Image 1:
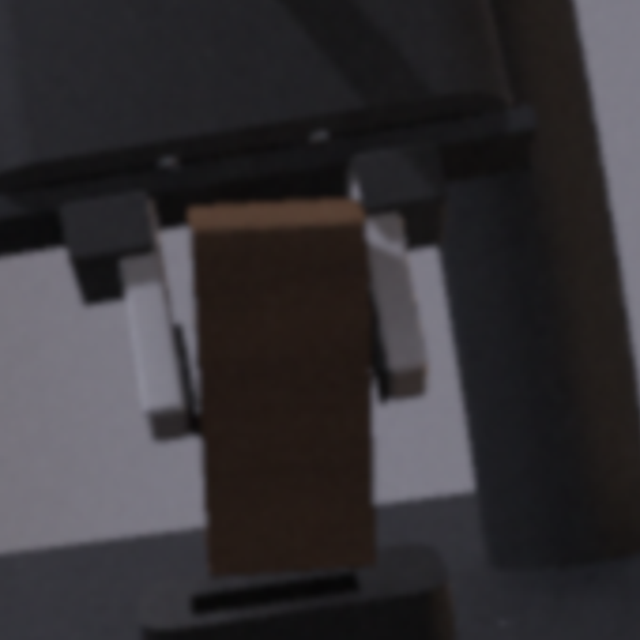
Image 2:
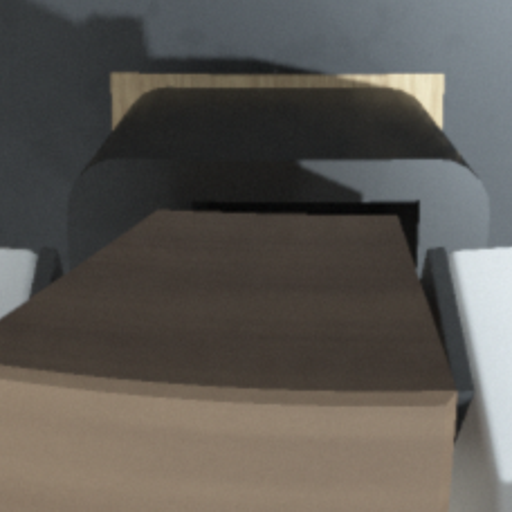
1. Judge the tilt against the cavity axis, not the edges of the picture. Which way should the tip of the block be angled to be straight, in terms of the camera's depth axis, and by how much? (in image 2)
Toward the camera, 10°
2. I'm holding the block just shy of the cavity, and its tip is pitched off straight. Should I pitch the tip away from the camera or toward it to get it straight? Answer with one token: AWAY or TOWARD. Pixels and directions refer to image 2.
TOWARD
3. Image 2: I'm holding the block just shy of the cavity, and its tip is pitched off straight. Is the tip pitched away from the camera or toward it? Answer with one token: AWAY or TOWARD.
AWAY
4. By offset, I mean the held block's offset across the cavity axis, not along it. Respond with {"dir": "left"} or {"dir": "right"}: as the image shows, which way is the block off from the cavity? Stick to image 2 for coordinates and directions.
{"dir": "left"}
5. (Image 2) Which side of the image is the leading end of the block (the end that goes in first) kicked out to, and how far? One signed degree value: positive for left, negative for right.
-4°
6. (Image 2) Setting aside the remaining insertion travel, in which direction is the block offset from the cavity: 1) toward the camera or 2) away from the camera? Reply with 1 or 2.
1
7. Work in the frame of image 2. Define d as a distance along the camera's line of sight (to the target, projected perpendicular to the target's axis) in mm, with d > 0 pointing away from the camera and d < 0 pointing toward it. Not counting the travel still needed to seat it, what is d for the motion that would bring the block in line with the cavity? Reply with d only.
1
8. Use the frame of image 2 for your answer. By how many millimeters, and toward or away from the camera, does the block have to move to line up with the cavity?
1 mm away from the camera.
